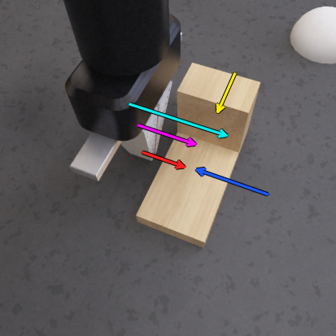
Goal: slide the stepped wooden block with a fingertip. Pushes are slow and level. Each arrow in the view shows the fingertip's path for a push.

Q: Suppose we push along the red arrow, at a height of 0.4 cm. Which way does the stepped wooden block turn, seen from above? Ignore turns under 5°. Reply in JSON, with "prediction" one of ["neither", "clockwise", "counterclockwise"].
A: {"prediction": "counterclockwise"}
